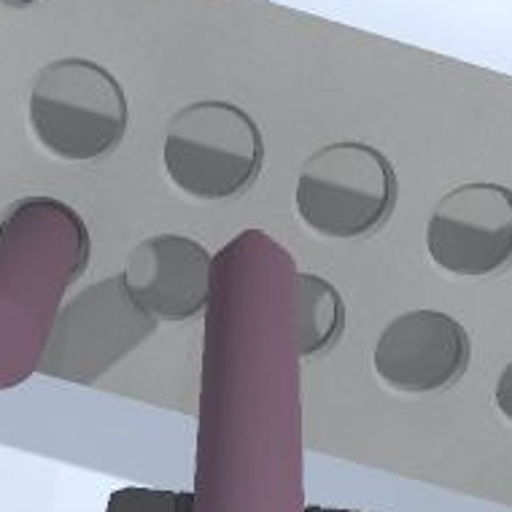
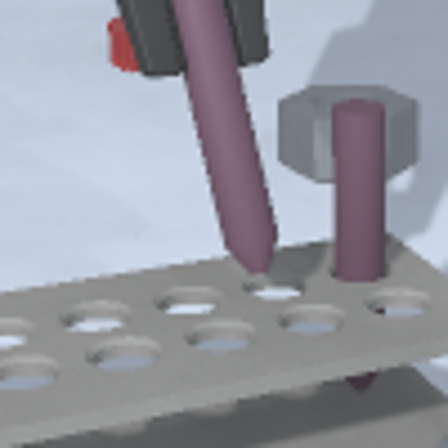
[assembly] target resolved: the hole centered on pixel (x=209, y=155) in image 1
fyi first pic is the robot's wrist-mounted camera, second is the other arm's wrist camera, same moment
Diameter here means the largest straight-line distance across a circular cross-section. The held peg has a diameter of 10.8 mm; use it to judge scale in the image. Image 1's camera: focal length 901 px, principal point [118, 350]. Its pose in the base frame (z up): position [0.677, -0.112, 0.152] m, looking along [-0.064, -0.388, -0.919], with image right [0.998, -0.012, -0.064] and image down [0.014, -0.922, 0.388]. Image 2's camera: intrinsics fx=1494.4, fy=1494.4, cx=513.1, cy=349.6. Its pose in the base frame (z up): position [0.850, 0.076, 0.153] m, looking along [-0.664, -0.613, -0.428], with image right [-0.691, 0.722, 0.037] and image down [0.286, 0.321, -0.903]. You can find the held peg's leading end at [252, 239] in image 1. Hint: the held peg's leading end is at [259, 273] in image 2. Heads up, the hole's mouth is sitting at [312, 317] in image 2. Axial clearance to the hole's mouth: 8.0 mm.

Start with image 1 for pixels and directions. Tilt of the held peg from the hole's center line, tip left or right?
Right

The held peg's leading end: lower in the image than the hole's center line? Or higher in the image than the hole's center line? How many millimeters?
Lower, 9.1 mm

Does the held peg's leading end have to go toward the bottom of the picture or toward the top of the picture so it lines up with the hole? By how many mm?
Up, 9.1 mm

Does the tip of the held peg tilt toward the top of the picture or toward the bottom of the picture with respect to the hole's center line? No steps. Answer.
Up

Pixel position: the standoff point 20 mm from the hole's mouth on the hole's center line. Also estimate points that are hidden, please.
[215, 188]

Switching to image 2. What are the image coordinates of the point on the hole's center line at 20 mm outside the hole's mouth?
[310, 222]

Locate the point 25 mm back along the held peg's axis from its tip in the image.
[229, 147]

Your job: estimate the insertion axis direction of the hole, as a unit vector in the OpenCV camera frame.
[-0.04, 0.90, 0.43]

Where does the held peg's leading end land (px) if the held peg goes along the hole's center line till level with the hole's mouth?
[261, 311]

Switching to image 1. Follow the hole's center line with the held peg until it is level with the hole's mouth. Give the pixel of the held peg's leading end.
[248, 223]

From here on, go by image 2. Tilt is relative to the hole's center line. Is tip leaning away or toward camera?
toward

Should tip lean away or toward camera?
away
